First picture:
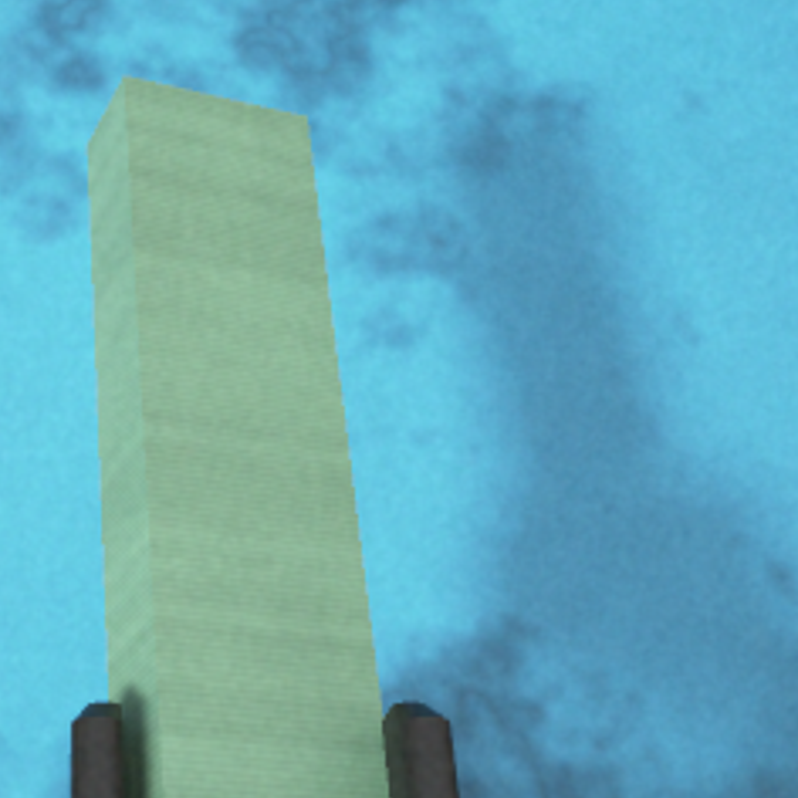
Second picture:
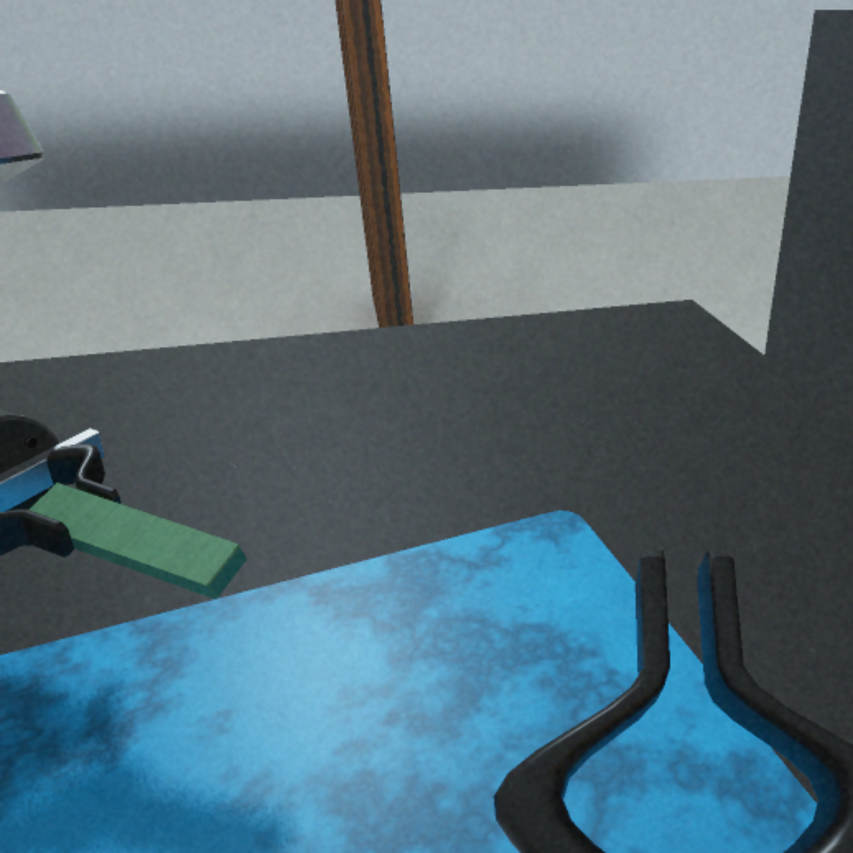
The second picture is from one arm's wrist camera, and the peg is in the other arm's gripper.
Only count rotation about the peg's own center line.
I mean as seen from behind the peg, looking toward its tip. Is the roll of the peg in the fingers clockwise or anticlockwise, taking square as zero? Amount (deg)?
Clockwise, 19 degrees
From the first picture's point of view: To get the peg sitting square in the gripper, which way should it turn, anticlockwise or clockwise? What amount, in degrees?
Anticlockwise, 19 degrees
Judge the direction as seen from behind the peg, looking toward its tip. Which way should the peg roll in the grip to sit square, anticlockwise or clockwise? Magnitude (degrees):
Anticlockwise, 19 degrees
